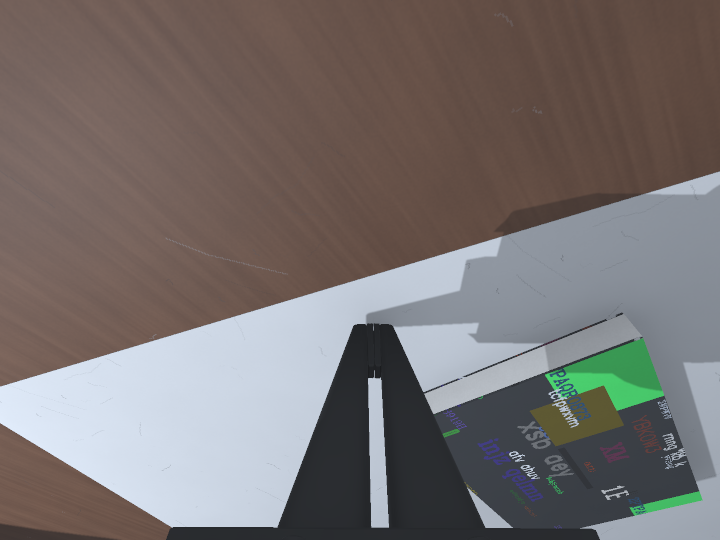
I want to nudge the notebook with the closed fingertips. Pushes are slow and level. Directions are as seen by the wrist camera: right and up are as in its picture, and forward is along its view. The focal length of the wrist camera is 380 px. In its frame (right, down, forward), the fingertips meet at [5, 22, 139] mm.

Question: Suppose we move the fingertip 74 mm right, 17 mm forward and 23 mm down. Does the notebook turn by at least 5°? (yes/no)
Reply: yes

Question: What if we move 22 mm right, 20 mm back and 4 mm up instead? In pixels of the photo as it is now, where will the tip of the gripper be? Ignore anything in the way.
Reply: [444, 326]
